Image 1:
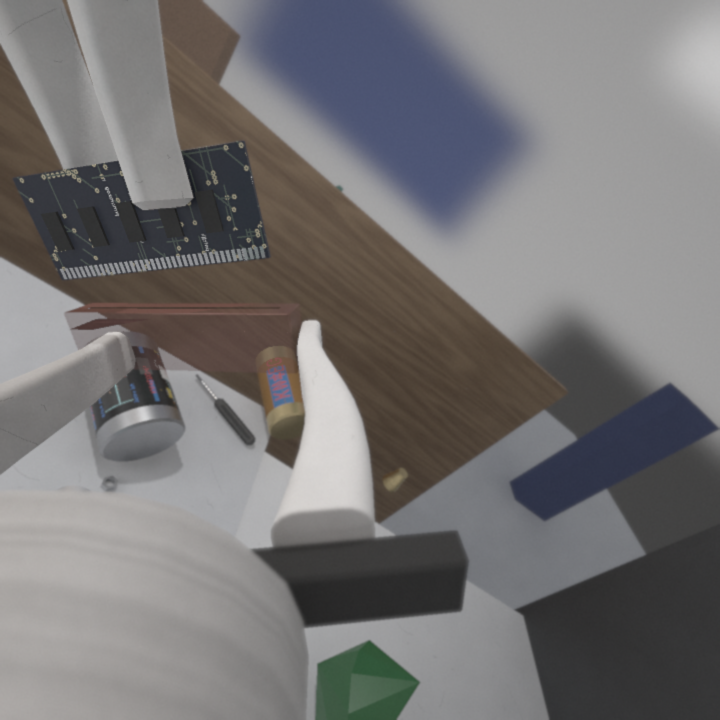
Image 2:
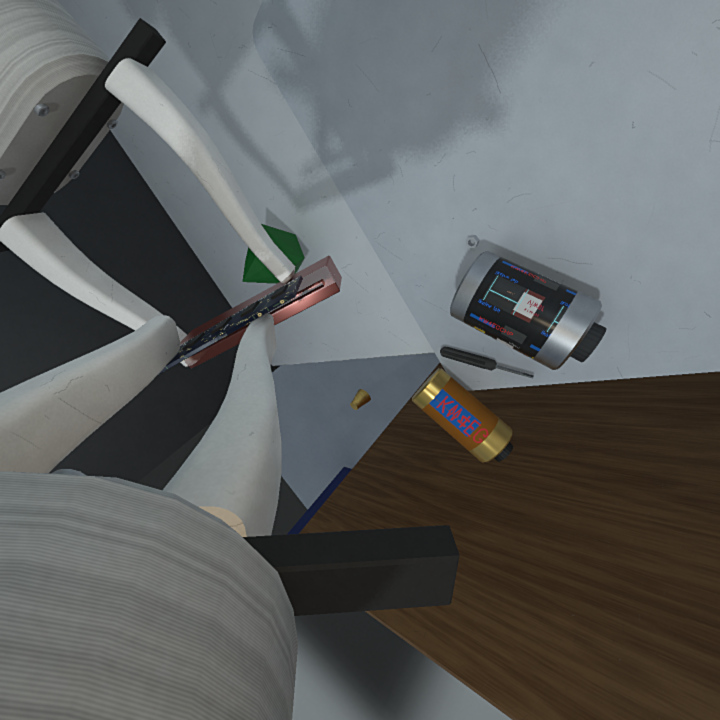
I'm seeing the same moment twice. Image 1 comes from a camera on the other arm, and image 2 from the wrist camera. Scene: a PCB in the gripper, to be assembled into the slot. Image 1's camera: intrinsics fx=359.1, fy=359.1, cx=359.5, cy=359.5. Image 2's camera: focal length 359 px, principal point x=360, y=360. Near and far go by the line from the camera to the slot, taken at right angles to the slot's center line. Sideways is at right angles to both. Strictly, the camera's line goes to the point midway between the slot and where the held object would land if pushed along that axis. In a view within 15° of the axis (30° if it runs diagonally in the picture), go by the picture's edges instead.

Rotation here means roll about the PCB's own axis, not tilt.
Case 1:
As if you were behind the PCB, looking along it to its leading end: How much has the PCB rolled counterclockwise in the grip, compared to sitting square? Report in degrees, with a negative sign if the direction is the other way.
28.2
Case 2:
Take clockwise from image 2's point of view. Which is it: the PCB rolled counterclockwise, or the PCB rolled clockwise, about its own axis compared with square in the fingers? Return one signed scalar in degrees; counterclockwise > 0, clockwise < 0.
28.2
